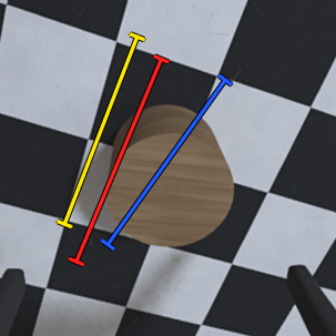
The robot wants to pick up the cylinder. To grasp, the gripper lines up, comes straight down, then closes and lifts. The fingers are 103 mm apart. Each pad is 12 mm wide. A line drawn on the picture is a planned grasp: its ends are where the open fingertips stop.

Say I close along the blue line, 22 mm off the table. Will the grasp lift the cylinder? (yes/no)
yes
